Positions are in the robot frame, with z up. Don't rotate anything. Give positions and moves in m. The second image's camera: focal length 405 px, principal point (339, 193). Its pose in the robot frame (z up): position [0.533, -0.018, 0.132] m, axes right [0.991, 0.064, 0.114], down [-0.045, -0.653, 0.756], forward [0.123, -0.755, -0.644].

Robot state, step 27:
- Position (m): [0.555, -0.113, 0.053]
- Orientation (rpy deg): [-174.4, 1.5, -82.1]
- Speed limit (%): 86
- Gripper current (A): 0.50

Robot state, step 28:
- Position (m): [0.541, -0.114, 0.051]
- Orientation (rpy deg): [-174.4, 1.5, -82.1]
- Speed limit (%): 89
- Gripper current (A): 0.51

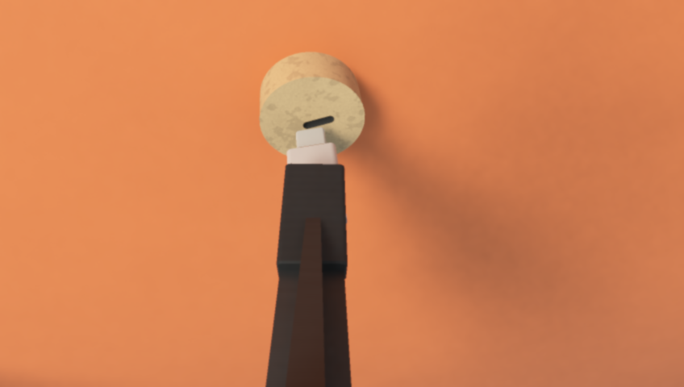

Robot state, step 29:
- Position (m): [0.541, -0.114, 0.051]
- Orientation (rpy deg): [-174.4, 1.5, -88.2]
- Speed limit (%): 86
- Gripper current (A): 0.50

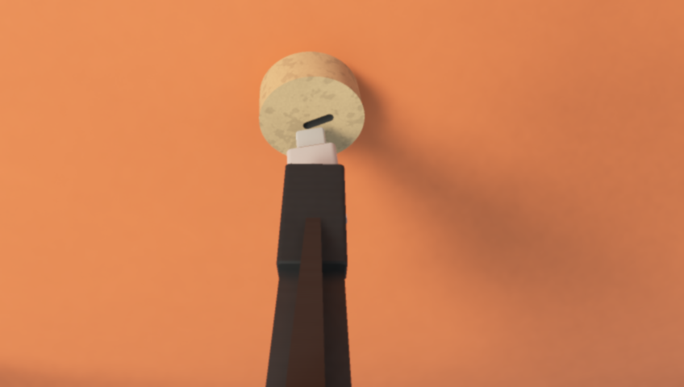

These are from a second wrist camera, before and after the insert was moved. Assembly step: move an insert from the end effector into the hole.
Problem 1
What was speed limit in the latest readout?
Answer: 86%

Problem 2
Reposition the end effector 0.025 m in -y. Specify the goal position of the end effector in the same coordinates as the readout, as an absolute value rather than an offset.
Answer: [0.541, -0.139, 0.051]
